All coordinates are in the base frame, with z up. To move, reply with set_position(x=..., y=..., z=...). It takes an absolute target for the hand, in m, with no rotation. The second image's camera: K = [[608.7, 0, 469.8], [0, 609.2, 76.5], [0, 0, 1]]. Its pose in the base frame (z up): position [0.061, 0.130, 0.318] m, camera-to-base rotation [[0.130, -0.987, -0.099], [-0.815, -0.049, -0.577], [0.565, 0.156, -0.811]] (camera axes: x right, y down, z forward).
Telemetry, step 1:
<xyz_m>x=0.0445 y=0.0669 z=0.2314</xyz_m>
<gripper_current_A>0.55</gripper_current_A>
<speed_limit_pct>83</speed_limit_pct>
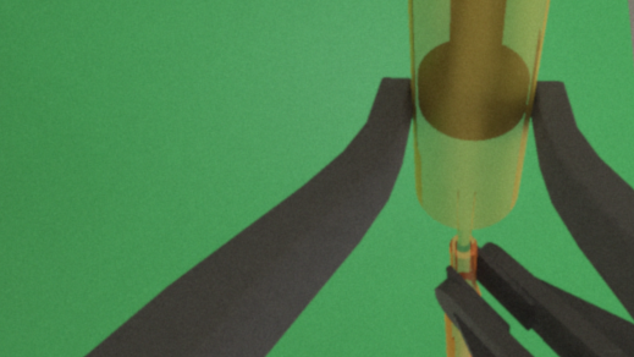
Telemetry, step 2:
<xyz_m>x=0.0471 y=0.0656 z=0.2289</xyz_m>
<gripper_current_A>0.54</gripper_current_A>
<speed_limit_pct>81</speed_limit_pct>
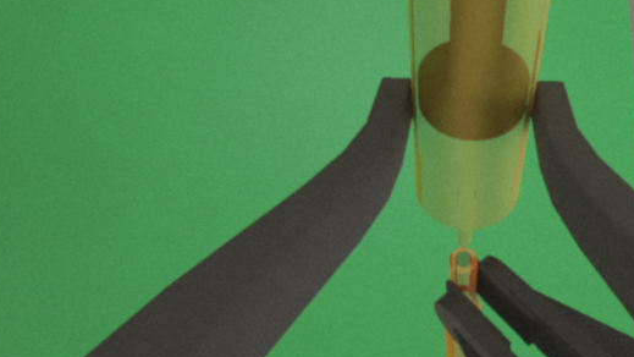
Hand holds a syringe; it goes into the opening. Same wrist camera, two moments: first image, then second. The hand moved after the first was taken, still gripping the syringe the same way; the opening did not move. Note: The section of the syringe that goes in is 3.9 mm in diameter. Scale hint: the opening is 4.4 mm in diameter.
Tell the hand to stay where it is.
set_position(x=0.0471, y=0.0656, z=0.2289)
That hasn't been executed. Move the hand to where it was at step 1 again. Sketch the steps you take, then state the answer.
Now at x=0.0471 y=0.0656 z=0.2289
Move by x=-0.0026 y=0.0013 z=0.0025
x: 0.0471 - 0.0026 = 0.0445
y: 0.0656 + 0.0013 = 0.0669
z: 0.2289 + 0.0025 = 0.2314
Final answer: set_position(x=0.0445, y=0.0669, z=0.2314)
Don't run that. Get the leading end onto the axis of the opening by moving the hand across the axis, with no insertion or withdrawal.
set_position(x=0.0482, y=0.0651, z=0.2278)
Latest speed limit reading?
81%
